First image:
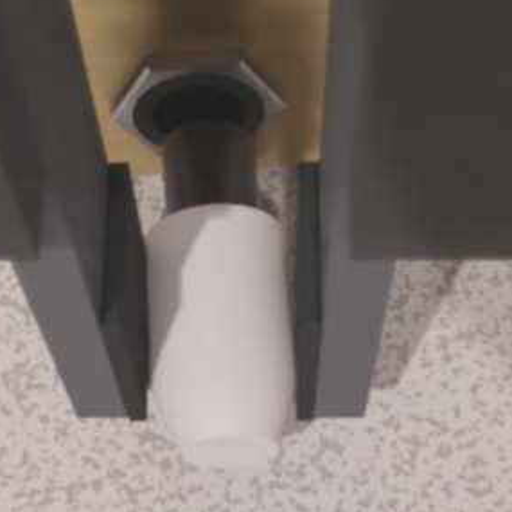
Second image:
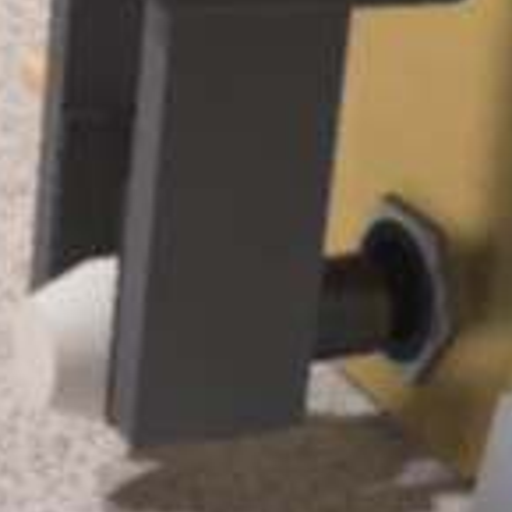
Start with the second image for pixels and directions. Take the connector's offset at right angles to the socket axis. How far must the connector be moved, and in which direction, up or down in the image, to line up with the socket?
0.8 mm up
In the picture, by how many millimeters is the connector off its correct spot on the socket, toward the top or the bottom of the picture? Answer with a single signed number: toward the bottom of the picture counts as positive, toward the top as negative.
+0.8 mm
